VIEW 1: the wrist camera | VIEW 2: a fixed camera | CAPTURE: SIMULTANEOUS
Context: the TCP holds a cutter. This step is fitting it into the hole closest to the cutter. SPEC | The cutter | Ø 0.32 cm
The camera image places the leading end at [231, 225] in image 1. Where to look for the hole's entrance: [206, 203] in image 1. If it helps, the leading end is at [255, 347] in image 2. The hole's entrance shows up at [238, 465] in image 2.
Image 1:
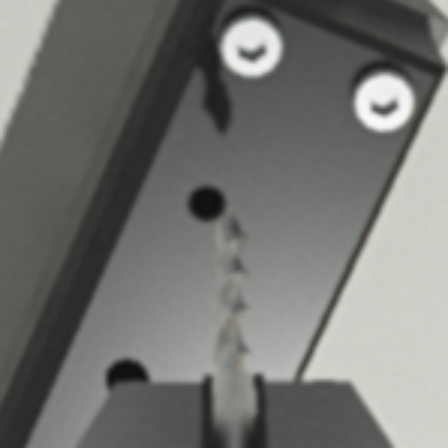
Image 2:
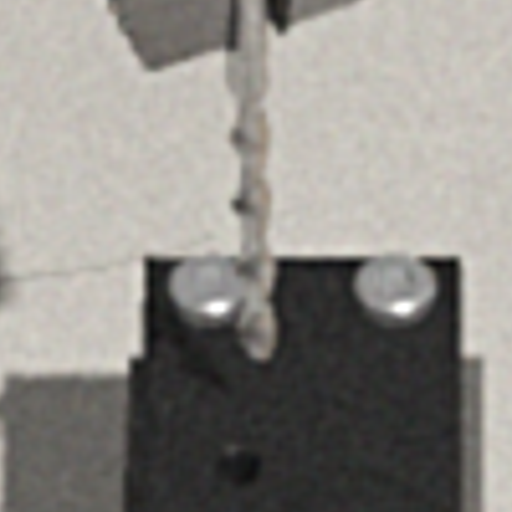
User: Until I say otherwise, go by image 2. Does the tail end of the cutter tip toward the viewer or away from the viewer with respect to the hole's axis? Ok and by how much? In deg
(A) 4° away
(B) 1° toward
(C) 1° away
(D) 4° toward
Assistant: D

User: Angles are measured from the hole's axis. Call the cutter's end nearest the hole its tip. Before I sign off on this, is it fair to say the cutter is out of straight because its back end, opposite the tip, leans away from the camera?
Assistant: No

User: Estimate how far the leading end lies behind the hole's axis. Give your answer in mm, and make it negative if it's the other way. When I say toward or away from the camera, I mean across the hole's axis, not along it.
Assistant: 2.4

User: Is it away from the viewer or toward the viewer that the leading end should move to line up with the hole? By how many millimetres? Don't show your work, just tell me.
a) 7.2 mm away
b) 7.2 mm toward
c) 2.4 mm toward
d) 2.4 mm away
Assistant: c
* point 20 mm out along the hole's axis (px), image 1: [208, 274]
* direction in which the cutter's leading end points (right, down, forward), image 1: [-0.02, -0.27, 0.96]
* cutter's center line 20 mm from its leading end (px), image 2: [250, 185]
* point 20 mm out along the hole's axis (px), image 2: [232, 297]
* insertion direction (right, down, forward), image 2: [0.04, 0.64, 0.77]
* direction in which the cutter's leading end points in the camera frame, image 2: [0.04, 0.59, 0.81]
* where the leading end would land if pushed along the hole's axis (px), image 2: [258, 441]
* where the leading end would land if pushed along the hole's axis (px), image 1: [229, 188]
